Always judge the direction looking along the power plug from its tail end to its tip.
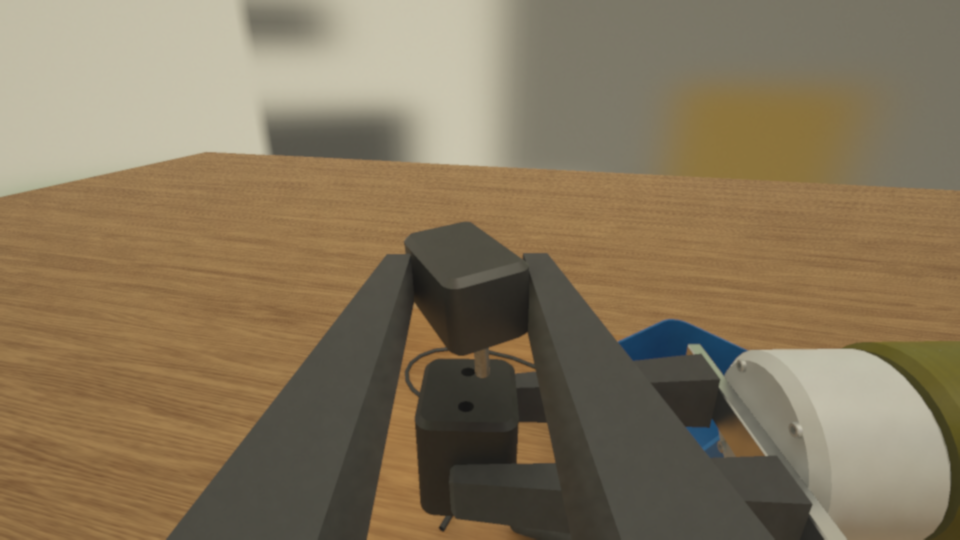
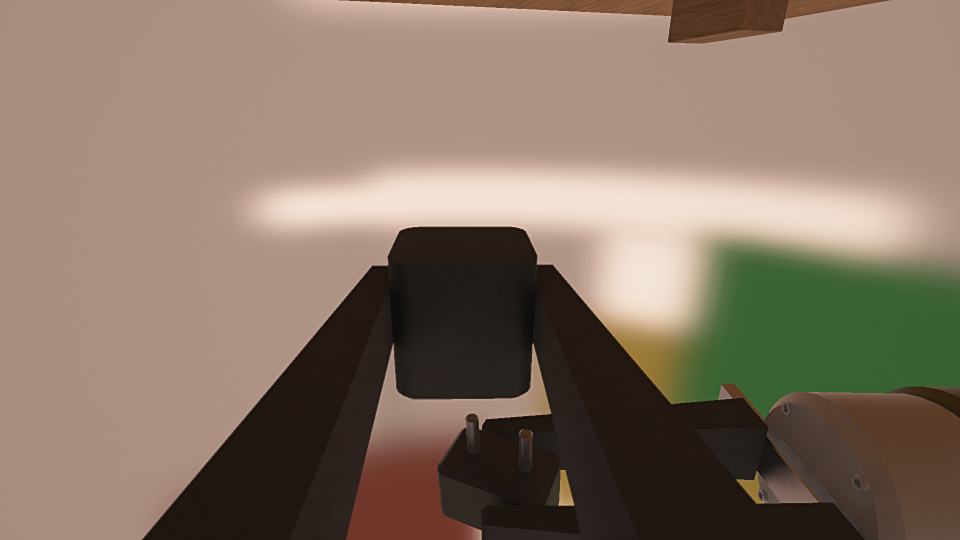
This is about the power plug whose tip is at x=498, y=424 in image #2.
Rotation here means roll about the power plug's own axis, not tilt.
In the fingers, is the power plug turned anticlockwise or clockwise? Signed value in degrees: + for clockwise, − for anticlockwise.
-24
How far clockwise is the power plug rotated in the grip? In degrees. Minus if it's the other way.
-24
